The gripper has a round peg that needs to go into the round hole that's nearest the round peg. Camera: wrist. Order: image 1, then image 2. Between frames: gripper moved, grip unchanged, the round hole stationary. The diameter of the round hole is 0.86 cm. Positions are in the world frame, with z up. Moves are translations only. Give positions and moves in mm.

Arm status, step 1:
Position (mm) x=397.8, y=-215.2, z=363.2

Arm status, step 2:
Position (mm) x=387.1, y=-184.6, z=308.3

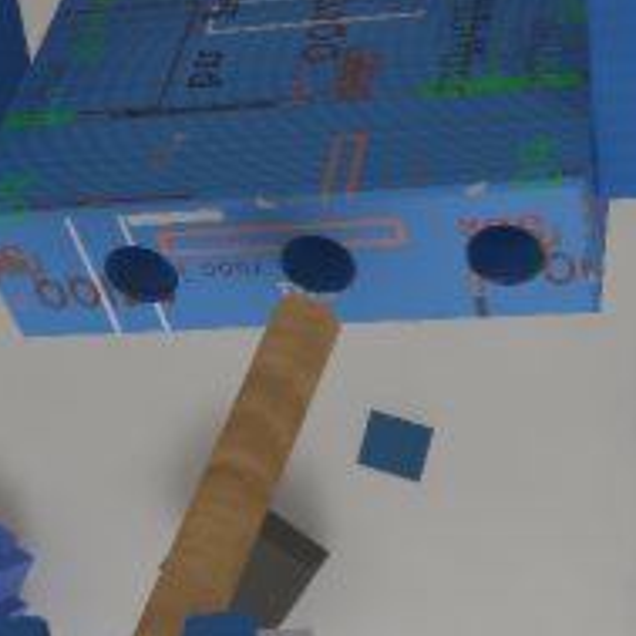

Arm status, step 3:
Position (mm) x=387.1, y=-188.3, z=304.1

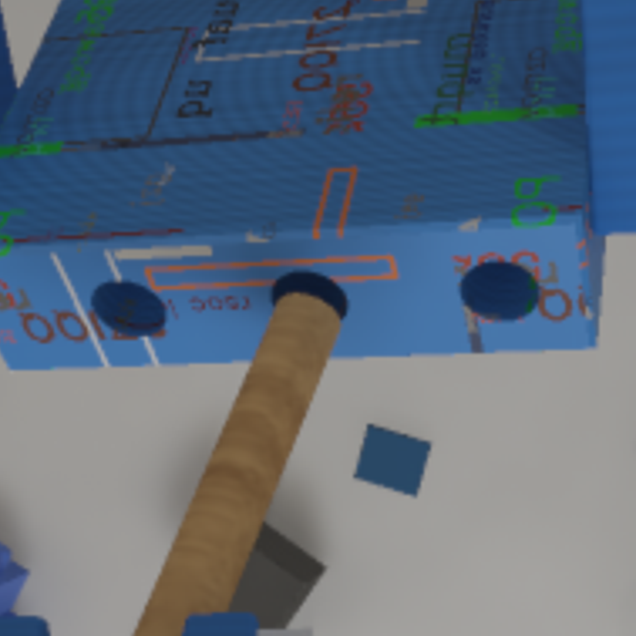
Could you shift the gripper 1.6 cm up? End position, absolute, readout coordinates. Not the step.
x=387.1, y=-188.3, z=320.1
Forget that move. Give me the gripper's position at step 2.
x=387.1, y=-184.6, z=308.3
